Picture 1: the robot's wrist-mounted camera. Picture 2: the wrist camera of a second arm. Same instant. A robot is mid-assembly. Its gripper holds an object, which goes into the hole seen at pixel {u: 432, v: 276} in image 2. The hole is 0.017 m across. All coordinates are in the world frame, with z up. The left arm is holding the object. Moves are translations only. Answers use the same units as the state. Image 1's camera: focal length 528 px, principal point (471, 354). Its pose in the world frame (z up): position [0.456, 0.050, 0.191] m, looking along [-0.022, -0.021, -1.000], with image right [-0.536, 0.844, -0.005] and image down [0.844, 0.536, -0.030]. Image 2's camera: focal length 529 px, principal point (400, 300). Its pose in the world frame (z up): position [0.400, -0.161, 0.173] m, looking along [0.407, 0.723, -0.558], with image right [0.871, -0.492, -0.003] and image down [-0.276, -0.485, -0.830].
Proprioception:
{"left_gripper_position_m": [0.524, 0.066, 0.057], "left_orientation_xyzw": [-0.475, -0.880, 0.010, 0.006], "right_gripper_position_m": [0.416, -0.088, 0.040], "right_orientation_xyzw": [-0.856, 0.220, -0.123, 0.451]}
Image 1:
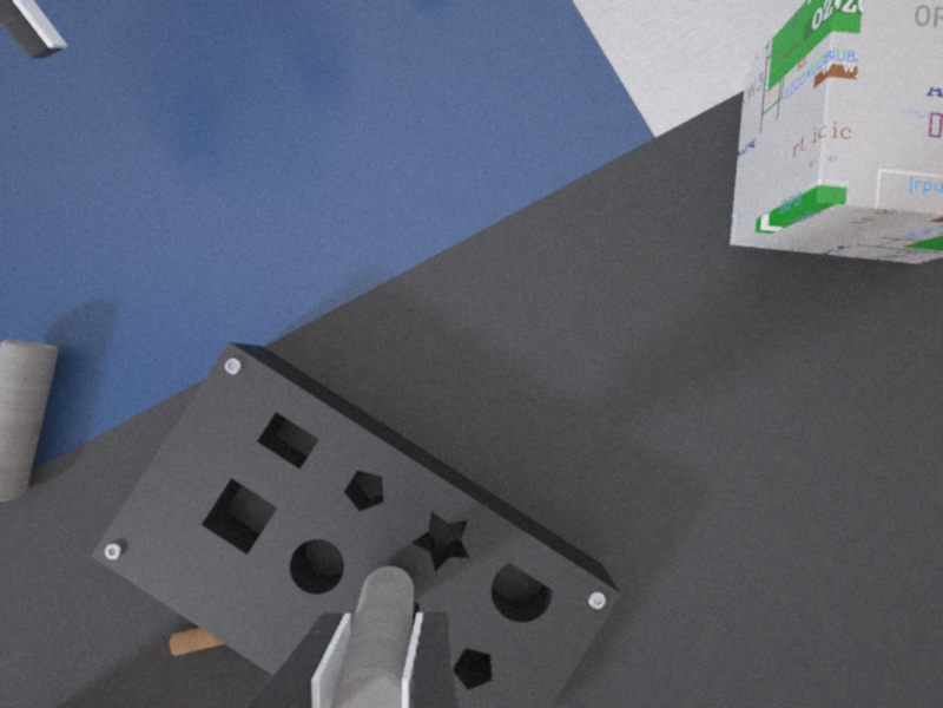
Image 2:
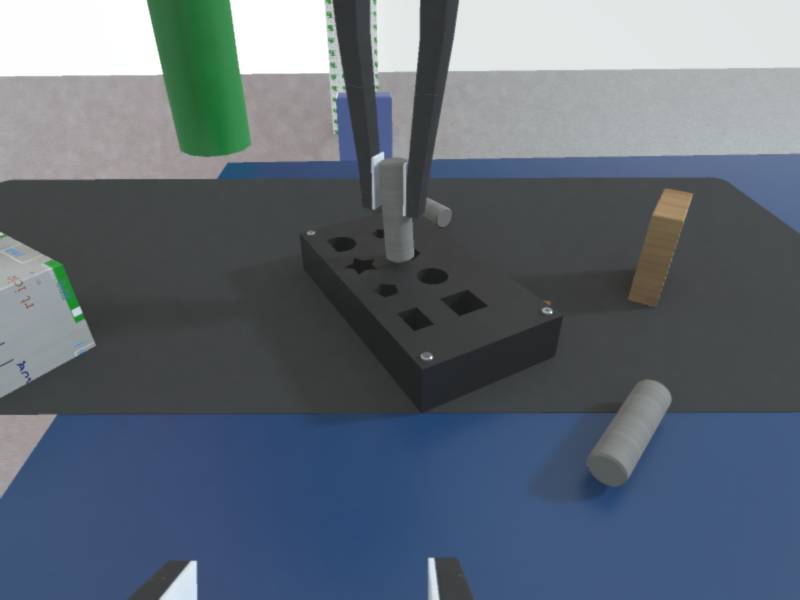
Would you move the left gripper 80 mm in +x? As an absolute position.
[0.604, 0.066, 0.057]

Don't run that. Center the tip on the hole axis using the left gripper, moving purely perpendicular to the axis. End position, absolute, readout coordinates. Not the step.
[0.531, 0.044, 0.057]
